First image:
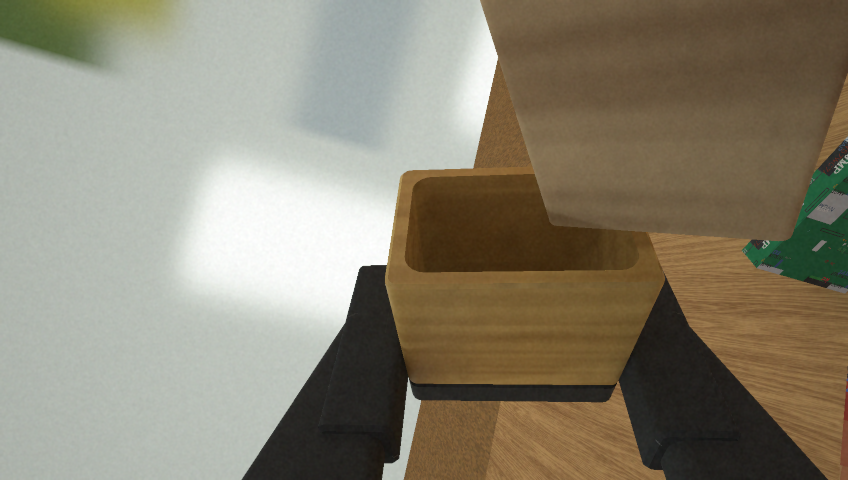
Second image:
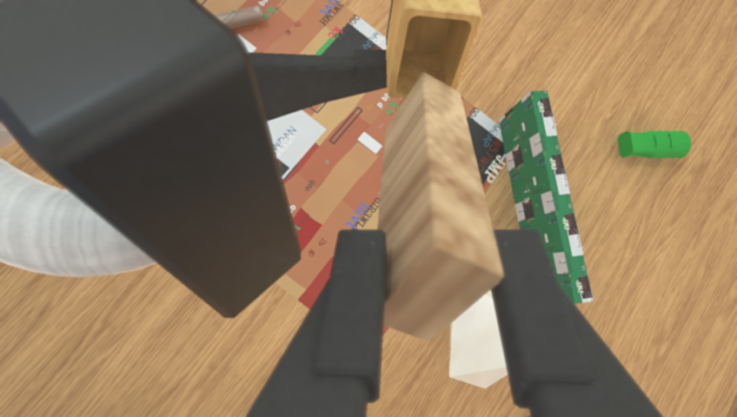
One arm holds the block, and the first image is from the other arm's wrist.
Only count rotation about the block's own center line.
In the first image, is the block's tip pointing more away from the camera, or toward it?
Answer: away

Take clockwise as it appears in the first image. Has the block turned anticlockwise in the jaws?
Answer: no

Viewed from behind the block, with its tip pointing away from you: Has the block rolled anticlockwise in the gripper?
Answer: no
